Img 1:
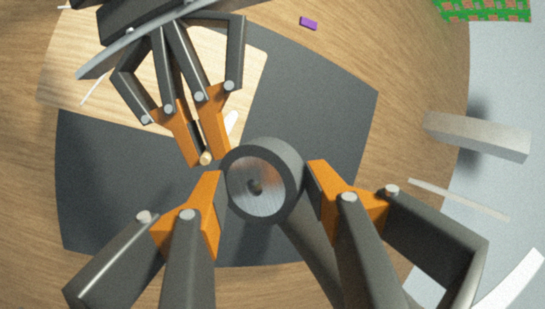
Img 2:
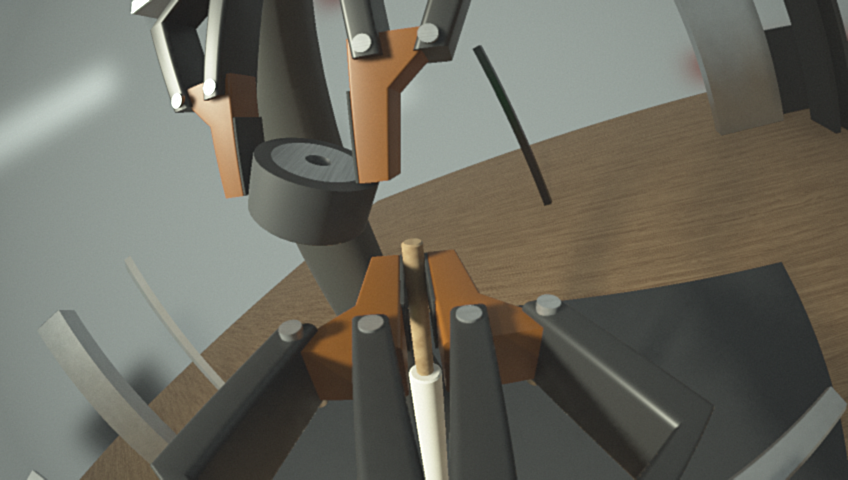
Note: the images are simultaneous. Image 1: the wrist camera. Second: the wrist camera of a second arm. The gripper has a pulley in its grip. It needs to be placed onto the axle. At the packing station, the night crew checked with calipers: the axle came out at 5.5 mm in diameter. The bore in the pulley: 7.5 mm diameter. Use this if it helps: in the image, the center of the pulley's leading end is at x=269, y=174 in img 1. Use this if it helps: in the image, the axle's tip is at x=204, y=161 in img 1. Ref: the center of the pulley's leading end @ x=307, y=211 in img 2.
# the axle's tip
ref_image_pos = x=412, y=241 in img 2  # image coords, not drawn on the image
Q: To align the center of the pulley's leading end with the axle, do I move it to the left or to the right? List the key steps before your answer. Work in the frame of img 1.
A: Leading end at x=269, y=174, axle at x=204, y=161
Gap along the axis ≈ 7.5 mm
Pushed straight on, it lands at x=268, y=167
Its miss has a component of 64.8 px to the right
Scale that way ≈ 2.04 px/mm
Offset = 64.8 / 2.04 = 31.8 mm
Answer: left

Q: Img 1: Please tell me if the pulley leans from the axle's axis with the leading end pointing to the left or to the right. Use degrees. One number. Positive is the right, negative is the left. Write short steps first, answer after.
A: Leading end at x=269, y=174
10 mm back along its center line: x=260, y=182
If it were straight, that would be at x=270, y=184
The difference has a component of 10.2 px to the left
At about 2.36 px/mm, that's 10.2 / 2.36 = 4.3 mm
Its rear end leans asin(4.3 / 10) = 25° that way, so its leading end points to the right
Answer: 25
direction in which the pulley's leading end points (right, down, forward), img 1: [0.37, -0.26, 0.89]
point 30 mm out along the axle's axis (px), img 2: x=400, y=119
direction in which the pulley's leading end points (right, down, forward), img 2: [-0.34, 0.81, 0.48]
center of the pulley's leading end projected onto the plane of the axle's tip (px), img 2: x=312, y=235

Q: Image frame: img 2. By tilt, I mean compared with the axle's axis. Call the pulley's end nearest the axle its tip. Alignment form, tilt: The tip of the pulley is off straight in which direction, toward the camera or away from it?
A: The tip is off straight by 15° away from the camera.

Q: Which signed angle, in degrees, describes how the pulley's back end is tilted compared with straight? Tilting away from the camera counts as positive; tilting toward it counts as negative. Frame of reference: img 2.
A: -15°
